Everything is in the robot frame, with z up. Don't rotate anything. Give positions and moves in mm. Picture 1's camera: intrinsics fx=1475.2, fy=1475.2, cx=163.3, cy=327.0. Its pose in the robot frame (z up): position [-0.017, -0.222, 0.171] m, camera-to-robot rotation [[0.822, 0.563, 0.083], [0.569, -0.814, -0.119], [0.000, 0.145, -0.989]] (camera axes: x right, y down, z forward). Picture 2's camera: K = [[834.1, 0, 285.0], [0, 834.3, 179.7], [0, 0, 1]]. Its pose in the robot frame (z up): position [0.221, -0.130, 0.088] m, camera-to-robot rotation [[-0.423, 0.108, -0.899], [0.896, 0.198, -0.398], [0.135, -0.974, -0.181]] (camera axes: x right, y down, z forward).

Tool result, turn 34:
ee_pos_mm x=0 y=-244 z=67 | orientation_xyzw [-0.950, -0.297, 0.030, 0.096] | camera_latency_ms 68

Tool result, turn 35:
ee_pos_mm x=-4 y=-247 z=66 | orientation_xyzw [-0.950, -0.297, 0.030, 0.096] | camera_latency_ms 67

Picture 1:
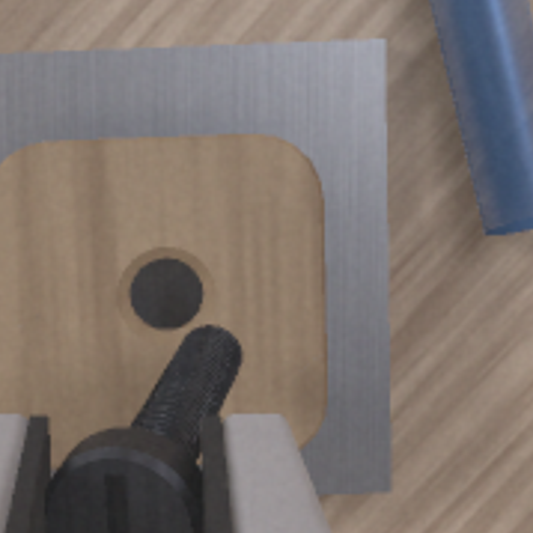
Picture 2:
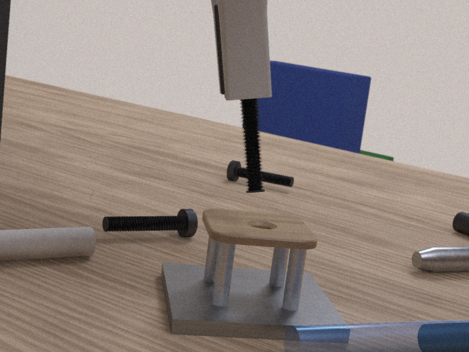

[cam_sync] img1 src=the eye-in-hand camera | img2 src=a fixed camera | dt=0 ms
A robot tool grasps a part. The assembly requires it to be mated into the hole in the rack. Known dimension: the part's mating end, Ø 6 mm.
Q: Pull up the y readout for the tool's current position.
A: -247
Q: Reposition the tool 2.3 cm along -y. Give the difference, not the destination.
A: x=0 y=-23 z=0
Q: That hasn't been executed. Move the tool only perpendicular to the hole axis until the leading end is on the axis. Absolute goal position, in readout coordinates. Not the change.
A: x=-10 y=-246 z=66
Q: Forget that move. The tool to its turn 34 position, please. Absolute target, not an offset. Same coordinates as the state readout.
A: x=0 y=-244 z=67
